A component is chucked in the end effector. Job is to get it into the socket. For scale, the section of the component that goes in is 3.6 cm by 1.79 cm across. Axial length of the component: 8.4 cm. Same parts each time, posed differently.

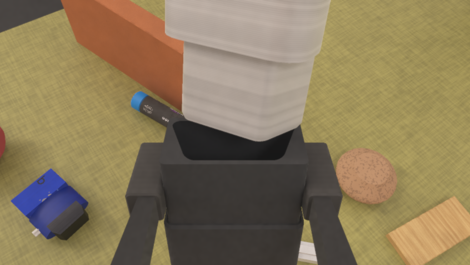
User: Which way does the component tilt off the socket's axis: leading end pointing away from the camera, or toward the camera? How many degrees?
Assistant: 9 deg toward
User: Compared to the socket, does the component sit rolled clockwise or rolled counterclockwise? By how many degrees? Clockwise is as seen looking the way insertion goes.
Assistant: 27 deg clockwise
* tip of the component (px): (233, 119)
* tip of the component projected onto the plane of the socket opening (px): (233, 130)
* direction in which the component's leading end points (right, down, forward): [-0.09, 0.86, 0.50]
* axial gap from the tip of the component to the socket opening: 4.0 mm

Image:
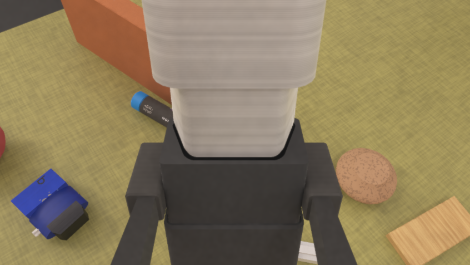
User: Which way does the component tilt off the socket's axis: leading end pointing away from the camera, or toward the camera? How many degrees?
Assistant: 0 deg
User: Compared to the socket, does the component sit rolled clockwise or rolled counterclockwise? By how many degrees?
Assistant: 0 deg
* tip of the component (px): (233, 138)
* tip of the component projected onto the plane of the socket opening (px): (233, 138)
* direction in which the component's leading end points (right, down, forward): [0.00, 0.78, 0.62]
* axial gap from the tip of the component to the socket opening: 0.1 mm

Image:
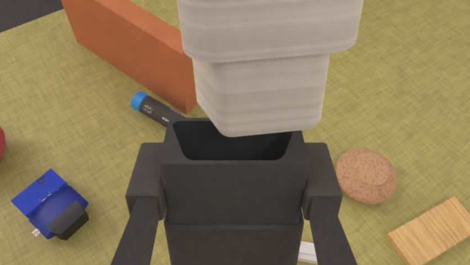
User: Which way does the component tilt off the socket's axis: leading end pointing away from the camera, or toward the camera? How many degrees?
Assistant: 2 deg away
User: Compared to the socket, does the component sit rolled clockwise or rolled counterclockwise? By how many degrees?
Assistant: 7 deg counterclockwise
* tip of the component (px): (264, 114)
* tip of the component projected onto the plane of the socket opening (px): (263, 139)
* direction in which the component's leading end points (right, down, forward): [0.03, 0.76, 0.65]
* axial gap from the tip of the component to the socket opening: 8.7 mm
